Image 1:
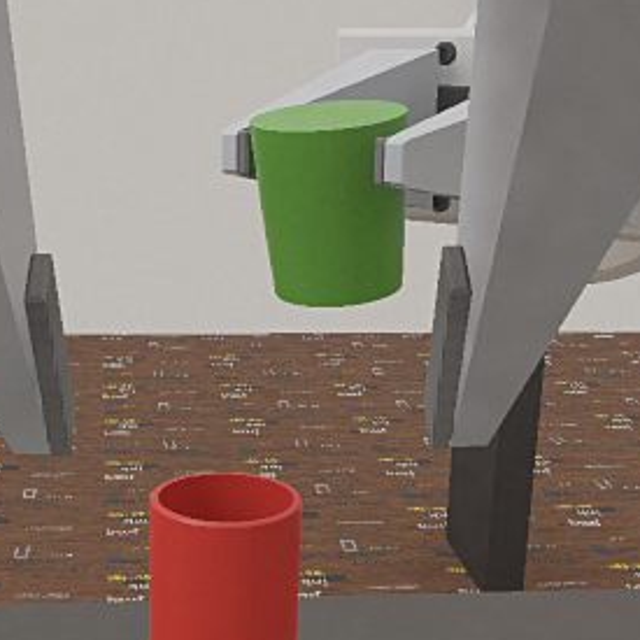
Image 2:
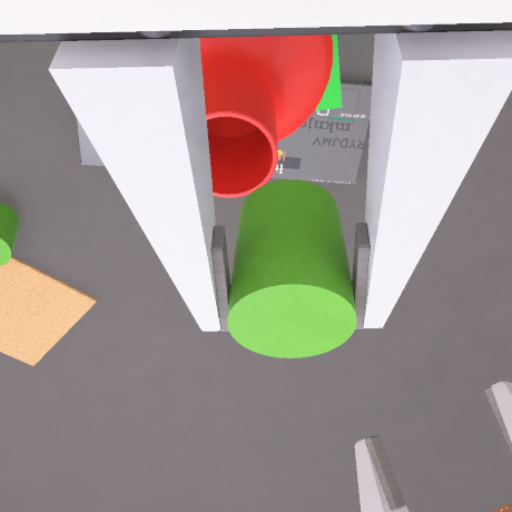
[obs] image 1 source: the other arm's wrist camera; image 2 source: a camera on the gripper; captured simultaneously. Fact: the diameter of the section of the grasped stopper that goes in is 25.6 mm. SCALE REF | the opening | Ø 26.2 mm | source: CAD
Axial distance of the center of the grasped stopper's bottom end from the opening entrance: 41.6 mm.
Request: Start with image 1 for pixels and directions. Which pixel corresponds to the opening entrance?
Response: (226, 496)
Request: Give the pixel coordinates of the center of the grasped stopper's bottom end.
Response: (338, 287)
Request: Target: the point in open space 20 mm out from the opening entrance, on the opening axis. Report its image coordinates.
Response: (227, 396)
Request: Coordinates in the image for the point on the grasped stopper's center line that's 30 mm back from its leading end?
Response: (328, 120)
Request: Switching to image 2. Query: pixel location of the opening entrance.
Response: (227, 157)
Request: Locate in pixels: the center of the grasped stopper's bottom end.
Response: (289, 215)
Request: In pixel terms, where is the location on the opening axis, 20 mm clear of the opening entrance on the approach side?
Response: (225, 200)
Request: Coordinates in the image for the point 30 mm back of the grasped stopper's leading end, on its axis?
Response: (291, 320)
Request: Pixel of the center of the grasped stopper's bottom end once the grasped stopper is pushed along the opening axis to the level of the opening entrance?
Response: (283, 120)
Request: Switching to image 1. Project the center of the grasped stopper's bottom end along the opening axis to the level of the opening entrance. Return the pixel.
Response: (329, 501)
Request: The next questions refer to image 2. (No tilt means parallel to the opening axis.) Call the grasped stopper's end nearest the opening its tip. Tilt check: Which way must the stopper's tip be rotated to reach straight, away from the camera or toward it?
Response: The tip must be rotated 8° away from the camera.
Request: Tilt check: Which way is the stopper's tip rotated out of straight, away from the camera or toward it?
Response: The tip is rotated 8° toward the camera.
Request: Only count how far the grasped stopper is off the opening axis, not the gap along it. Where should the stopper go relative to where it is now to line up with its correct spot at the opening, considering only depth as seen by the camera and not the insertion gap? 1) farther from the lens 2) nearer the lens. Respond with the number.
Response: 1
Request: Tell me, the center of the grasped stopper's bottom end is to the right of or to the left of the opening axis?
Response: right
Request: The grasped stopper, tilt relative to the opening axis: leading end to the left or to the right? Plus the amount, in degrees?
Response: right, 1 degree
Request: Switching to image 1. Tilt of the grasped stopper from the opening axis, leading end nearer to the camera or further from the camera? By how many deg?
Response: further, 6 degrees
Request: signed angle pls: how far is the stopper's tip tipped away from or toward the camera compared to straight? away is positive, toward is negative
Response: +6°
